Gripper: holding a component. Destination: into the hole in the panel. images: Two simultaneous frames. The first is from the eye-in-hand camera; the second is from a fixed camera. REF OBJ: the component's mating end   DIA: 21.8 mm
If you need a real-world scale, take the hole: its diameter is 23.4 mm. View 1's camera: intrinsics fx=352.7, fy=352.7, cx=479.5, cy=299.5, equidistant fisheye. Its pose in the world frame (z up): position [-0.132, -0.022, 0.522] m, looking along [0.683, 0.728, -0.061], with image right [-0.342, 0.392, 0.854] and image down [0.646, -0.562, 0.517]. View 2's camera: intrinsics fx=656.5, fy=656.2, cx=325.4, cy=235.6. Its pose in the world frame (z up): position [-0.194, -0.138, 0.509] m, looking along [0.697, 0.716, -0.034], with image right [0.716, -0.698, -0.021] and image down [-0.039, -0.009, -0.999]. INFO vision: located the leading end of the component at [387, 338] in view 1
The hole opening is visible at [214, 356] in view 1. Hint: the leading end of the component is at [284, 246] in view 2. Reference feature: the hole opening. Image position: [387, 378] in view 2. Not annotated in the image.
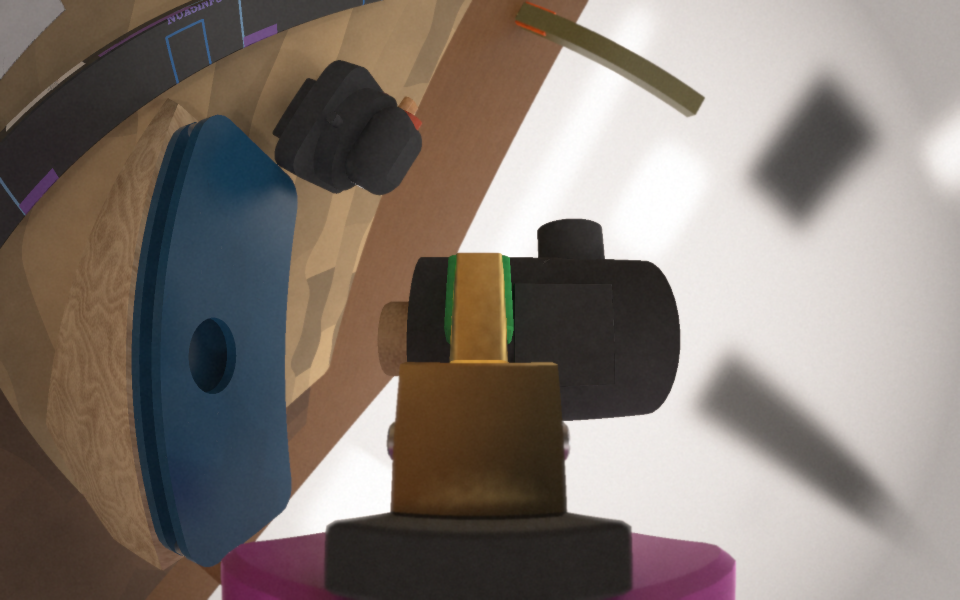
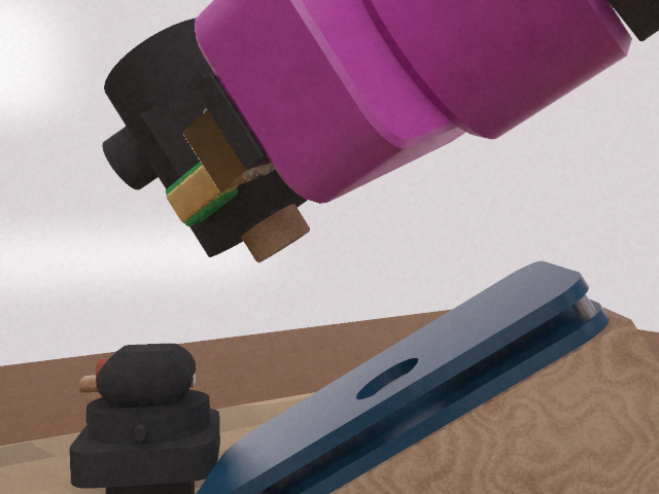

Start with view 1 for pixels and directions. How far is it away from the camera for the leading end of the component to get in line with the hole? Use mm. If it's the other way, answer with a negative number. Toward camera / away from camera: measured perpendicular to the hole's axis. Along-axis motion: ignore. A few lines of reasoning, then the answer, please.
View 1: leading end at [387, 338], hole at [214, 356]
View 2: leading end at [284, 246], hole at [387, 378]
Let g be the gap along the axis, d the offset away from view 1's camera, and s the offset downward in view 1
s ≈ -8.1 mm
In view 1 it looks 48.7 mm out along the axis: 0.74 g + 0.68 d + 0.03 s = 48.7
In view 2 it looks 55.6 mm out along the axis: 0.98 g + 0.21 d - 0.03 s = 55.6
Solving: g = 53.6 mm, d = 13.7 mm
=> -13.7
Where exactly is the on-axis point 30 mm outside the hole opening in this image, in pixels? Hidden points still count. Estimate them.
[292, 363]
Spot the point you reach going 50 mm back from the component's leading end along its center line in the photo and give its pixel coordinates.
[558, 339]
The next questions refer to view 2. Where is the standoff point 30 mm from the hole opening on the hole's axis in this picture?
[336, 298]
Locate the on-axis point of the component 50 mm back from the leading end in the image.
[207, 124]
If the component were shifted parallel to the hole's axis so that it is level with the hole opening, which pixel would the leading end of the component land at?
[367, 379]
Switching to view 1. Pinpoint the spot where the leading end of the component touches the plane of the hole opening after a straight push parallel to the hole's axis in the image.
[241, 333]
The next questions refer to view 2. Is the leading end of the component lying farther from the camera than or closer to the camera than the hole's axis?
farther
